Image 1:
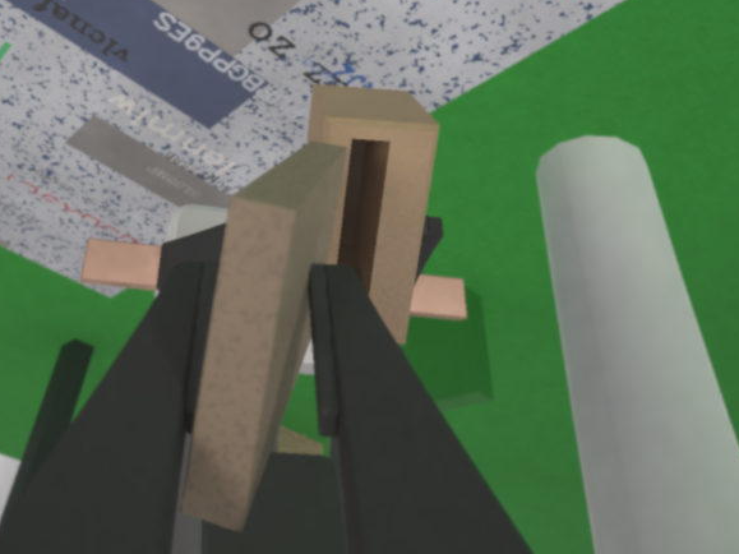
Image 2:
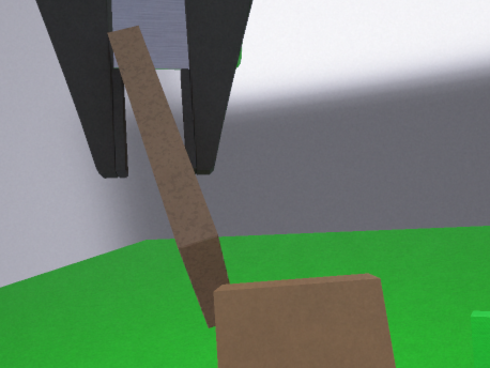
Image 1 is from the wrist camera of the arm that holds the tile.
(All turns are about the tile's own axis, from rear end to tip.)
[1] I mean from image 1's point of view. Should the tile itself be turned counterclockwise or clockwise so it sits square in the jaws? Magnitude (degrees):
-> 9 degrees counterclockwise
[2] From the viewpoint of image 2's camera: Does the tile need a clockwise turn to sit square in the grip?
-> Yes
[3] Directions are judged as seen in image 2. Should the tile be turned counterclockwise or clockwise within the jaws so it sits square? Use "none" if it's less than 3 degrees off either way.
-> Clockwise
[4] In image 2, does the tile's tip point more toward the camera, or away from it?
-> Toward
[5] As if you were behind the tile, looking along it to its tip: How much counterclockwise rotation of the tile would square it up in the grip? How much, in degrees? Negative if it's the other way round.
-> 9
